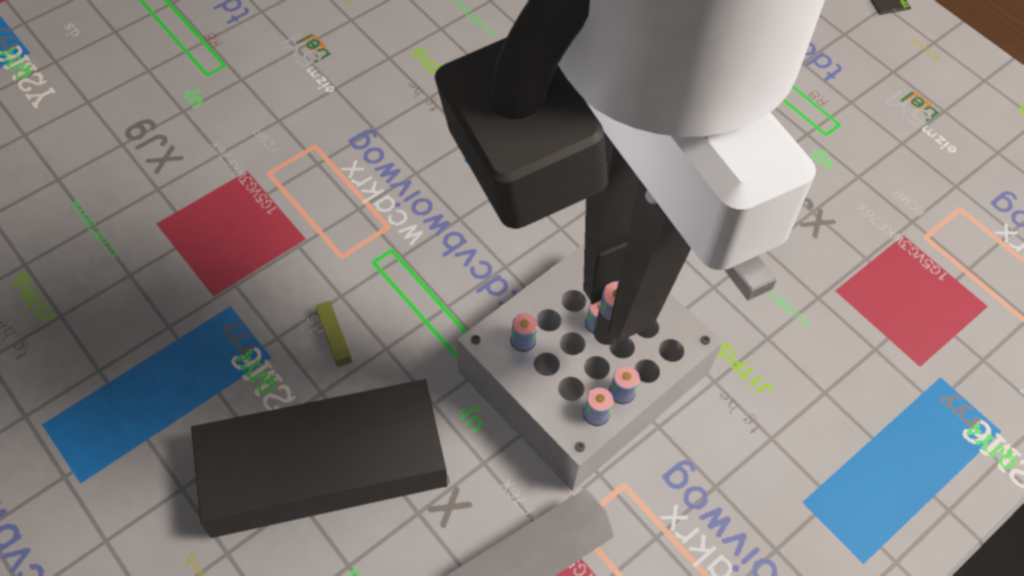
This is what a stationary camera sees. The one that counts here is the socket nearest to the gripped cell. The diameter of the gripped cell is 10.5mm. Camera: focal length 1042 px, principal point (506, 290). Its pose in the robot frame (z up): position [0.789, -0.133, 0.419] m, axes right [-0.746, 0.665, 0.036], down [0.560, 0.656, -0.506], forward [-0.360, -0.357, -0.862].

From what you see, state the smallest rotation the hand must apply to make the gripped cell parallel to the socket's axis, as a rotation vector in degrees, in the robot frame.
[6, -8, 0]

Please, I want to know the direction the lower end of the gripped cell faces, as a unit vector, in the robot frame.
[-0.14, -0.11, -0.98]

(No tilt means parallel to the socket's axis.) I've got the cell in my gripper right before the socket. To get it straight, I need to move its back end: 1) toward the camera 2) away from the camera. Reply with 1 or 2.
2

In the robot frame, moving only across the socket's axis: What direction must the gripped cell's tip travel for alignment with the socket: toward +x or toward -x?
+x

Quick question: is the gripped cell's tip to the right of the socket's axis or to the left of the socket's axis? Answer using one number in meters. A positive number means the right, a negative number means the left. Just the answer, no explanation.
0.0003

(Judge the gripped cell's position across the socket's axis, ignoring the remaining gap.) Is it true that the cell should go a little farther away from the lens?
No

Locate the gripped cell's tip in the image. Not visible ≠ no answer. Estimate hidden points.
(606, 332)

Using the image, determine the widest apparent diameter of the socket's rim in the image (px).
27

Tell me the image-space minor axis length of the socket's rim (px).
23

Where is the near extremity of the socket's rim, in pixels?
(594, 379)

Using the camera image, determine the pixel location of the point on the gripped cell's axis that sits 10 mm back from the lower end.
(608, 324)

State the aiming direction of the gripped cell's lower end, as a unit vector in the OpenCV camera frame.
[0.00, 0.35, 0.94]

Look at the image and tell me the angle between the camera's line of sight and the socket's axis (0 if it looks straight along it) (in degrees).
27

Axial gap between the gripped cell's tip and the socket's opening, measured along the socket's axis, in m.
0.0285 m

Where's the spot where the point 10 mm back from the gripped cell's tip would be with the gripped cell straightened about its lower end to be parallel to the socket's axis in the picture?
(609, 320)

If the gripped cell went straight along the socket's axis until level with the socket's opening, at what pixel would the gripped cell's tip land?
(598, 364)

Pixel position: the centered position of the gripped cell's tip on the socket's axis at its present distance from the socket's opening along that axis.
(604, 335)
